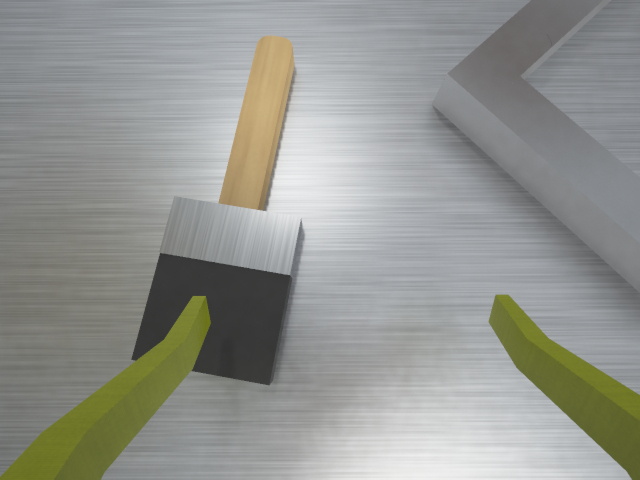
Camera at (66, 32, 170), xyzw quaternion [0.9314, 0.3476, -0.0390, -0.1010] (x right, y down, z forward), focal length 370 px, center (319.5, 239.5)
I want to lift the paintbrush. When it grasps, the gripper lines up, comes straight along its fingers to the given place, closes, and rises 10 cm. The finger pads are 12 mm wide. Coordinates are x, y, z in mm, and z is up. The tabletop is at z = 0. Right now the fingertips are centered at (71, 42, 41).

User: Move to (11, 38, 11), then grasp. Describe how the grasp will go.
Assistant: It's held firmly, and lifts cleanly.
